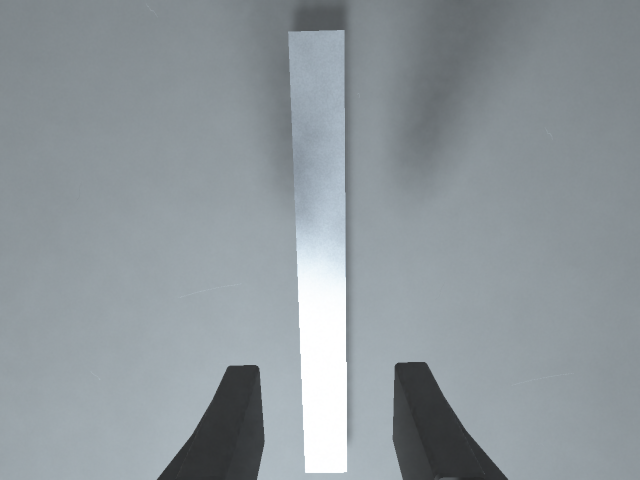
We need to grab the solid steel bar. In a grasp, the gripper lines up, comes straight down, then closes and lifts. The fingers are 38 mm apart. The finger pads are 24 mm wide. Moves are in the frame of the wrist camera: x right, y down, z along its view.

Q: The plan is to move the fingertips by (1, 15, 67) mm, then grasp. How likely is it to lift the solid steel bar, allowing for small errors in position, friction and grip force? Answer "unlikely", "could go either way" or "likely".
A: likely

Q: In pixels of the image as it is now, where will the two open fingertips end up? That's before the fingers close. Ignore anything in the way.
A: (287, 369) and (365, 367)

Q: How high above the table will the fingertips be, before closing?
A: 7 mm

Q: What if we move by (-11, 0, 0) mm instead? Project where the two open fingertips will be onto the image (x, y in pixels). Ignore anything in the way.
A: (223, 405) and (354, 403)

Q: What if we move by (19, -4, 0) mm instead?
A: (329, 390) and (460, 388)
